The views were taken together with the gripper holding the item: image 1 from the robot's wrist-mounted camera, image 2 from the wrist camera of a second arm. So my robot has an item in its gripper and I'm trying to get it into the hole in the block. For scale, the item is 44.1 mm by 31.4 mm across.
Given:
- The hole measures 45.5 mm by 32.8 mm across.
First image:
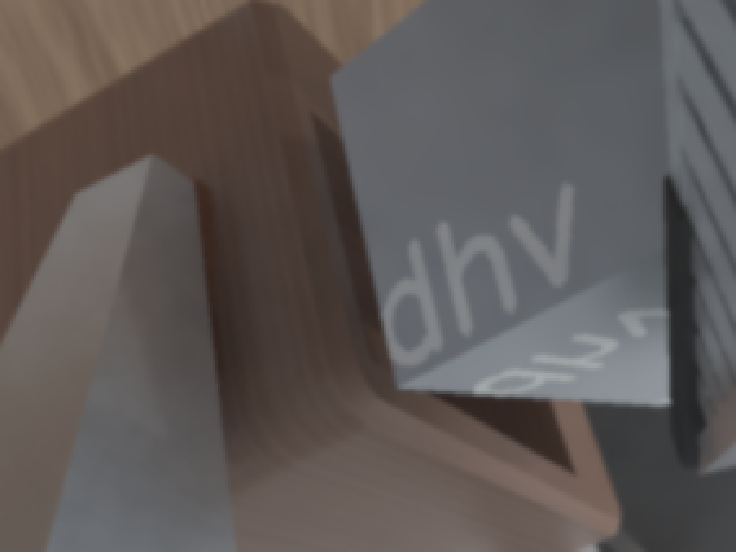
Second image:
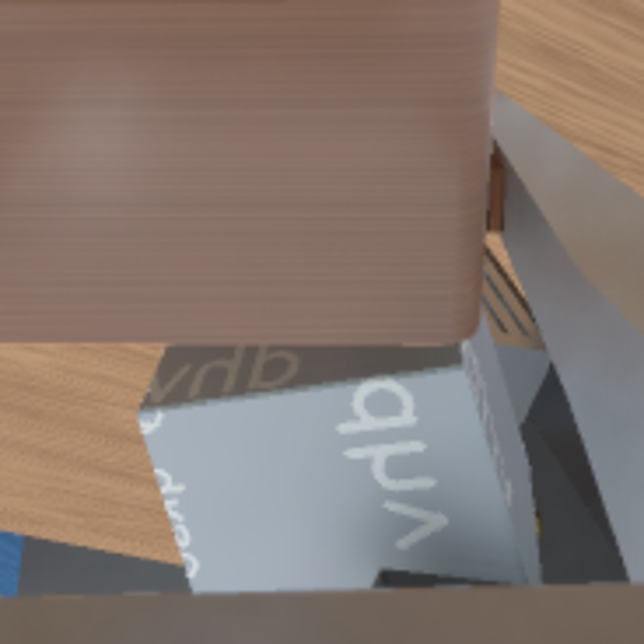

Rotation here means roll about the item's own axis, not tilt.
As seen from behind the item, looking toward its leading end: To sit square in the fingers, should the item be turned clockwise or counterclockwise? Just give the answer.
clockwise
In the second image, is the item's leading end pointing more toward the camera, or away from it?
toward
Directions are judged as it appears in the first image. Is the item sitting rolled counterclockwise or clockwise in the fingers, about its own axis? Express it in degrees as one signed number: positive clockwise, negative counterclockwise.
-21.6
